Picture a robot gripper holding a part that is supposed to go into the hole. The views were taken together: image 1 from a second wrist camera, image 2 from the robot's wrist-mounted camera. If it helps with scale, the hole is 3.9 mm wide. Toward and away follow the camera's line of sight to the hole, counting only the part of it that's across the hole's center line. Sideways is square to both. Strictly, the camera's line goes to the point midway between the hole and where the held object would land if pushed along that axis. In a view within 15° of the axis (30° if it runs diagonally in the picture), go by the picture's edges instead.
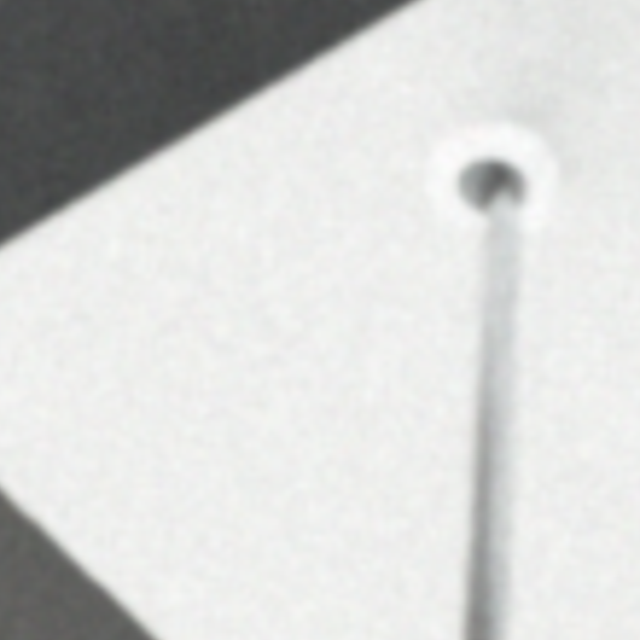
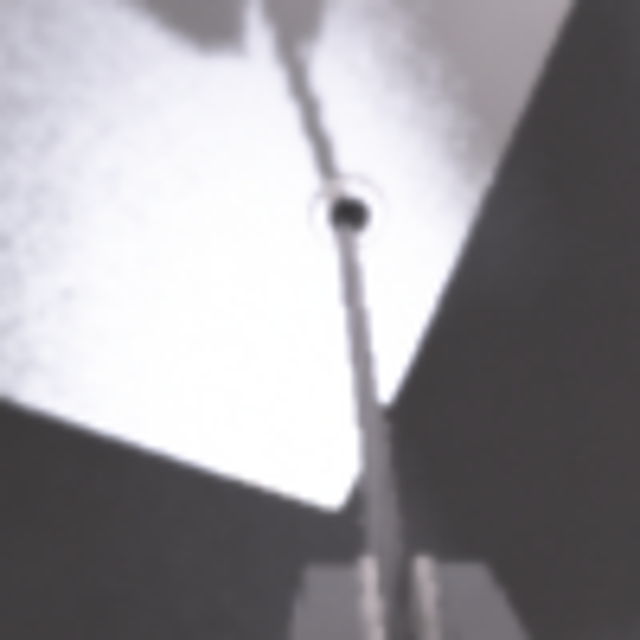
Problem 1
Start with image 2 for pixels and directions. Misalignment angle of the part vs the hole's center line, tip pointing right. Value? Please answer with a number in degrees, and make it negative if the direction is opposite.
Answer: +6
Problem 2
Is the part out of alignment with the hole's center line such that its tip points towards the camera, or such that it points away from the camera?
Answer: towards
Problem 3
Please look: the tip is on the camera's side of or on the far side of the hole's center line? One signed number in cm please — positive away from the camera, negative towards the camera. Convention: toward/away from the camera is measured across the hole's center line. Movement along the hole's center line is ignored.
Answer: +0.03
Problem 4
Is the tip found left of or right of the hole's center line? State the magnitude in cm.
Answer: 0.05 cm left
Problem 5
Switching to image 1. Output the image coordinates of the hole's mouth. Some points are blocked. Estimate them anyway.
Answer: (492, 187)
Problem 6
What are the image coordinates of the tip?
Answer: (503, 187)
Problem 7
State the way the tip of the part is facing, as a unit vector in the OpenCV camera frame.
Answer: [-0.03, -0.43, 0.90]
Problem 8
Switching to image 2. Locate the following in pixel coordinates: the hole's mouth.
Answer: (349, 217)
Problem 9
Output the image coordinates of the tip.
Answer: (344, 223)
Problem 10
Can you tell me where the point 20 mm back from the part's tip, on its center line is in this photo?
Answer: (359, 345)
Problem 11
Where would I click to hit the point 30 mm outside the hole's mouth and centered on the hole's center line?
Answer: (412, 365)
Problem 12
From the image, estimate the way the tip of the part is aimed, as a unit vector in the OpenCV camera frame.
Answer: [0.00, -0.48, 0.88]
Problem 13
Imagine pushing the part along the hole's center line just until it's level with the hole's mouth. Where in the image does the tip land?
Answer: (344, 222)
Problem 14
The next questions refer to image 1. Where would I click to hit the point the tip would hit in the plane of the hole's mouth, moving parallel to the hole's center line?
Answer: (504, 184)
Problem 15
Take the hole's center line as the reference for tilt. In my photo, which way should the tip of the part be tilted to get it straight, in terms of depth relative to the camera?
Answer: Toward the camera
